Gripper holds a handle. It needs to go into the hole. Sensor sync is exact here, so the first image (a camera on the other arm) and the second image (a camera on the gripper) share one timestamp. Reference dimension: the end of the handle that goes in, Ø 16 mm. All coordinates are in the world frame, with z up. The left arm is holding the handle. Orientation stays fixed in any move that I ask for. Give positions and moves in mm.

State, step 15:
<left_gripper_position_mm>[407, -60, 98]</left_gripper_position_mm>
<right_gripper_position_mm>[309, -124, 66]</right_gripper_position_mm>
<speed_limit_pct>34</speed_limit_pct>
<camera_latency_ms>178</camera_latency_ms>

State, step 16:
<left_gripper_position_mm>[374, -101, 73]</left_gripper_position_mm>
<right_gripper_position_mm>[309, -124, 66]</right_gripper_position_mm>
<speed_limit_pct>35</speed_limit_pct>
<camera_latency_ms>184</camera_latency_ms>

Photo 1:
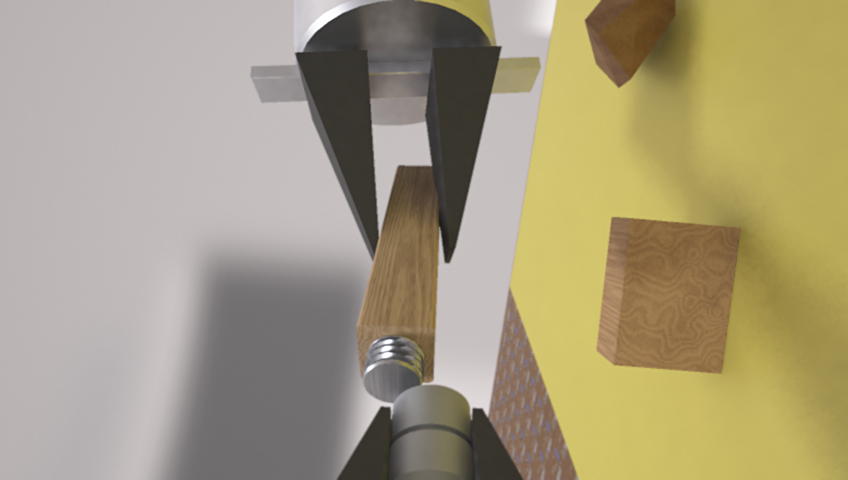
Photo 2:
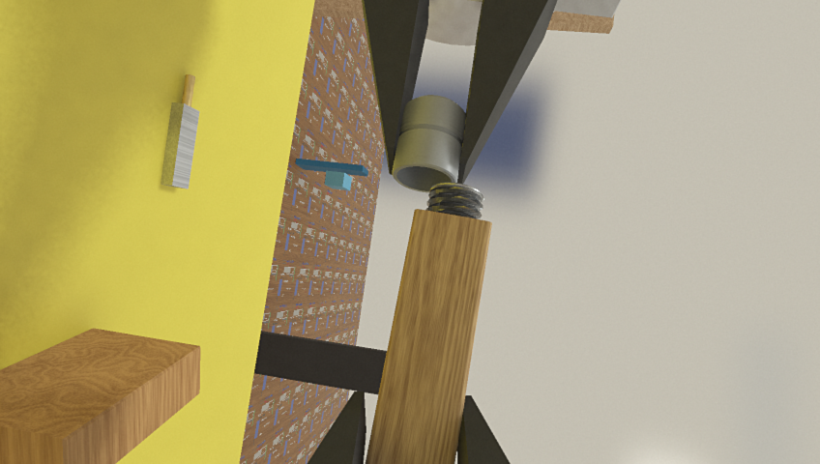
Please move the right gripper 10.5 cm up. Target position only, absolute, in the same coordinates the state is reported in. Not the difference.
[309, -124, 171]
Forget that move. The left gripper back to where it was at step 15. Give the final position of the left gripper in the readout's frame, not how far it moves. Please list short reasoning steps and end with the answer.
Now at [374, -101, 73]
Move by [33, 41, 25]
x: 374 + 33 = 407
y: -101 + 41 = -60
z: 73 + 25 = 98
Answer: [407, -60, 98]
